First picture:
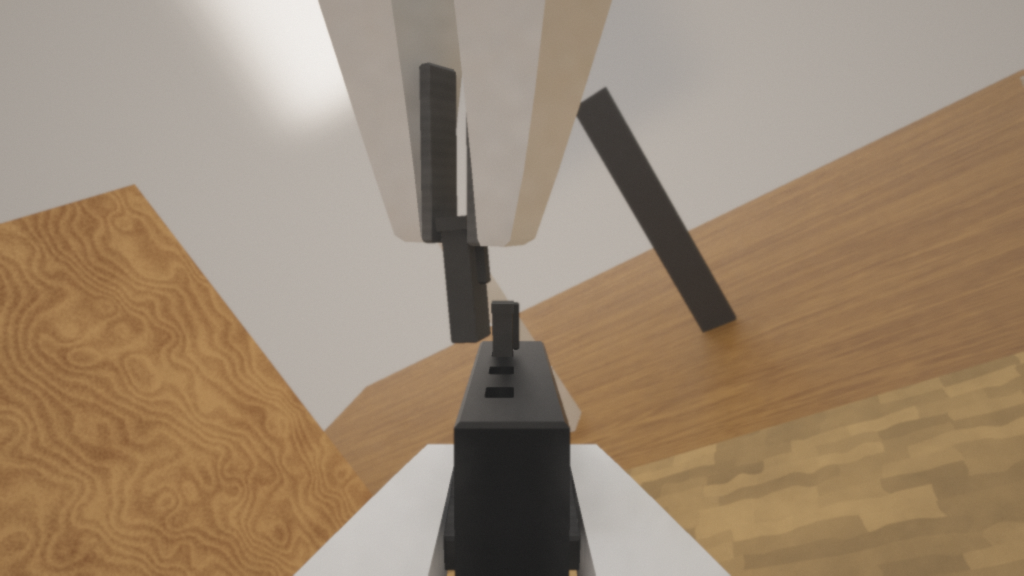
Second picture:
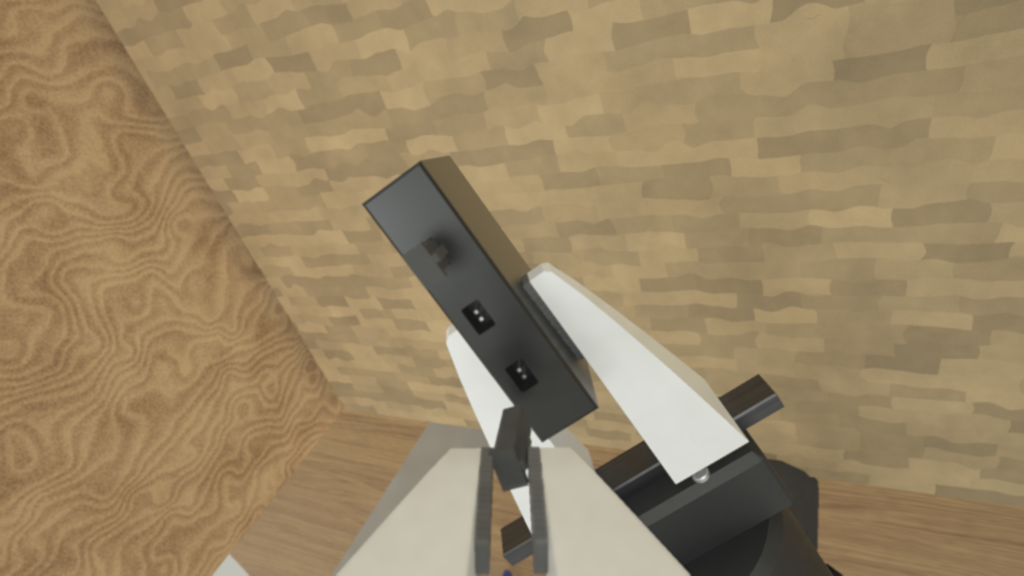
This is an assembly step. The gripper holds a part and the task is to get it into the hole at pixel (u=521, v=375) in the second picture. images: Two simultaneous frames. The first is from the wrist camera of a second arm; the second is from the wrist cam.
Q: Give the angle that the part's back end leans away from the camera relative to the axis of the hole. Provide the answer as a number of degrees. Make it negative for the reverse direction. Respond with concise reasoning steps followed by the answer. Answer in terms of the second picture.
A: If it were straight, the part would be seen about 26° from end-on
It's seen about 29° from end-on
Its back end leans 29 - 26 = 3° away from the camera, so its tip points towards the camera
So: +3

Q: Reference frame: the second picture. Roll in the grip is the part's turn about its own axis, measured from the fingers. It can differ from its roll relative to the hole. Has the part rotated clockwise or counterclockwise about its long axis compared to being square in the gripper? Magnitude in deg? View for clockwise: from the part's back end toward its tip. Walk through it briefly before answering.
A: Across its tip, its midline runs from (507, 422) to (527, 417)
Square in the fingers, that would run from (507, 419) to (527, 420)
So it's rolled about 19° counterclockwise
So: 19° counterclockwise

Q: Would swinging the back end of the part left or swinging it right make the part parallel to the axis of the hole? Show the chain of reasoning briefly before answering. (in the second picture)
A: Tip at (517, 419)
10 mm back along its center line: (512, 443)
If it were straight, that would be at (516, 442)
The difference has a component of 3.3 px left
At about 4.93 px/mm, that's 3.3 / 4.93 = 0.7 mm
Its back end leans asin(0.7 / 10) = 4° that way, so its tip points right
So: Right

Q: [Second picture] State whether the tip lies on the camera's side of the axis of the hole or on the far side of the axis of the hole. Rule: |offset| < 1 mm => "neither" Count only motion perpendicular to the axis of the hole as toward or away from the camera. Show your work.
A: The second picture: tip at (517, 419), hole at (521, 375)
The first picture: tip at (471, 339), hole at (499, 392)
Let g be the gap along the axis, d the offset away from the second picture's camera, and s the offset to the right in the second picture
s ≈ -0.6 mm
In the second picture it looks 9.5 mm out along the axis: 0.38 g + 0.93 d = 9.5
In the first picture it looks 8.2 mm out along the axis: 0.97 g - 0.19 d - 0.15 s = 8.2
Solving: g = 9.6 mm, d = 6.3 mm
So: Far side

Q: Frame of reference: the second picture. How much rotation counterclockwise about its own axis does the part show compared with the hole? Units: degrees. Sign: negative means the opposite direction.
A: -16

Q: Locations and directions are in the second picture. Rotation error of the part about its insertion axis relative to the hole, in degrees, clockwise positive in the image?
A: +16
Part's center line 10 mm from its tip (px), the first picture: (466, 276)
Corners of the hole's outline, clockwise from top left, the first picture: (486, 386), (514, 386), (514, 398), (484, 398)
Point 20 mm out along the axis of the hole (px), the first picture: (499, 272)
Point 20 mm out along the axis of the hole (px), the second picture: (520, 413)
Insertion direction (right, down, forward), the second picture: [0.03, -0.24, 0.97]
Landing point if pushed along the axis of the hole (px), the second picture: (518, 401)
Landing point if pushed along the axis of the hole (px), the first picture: (471, 399)
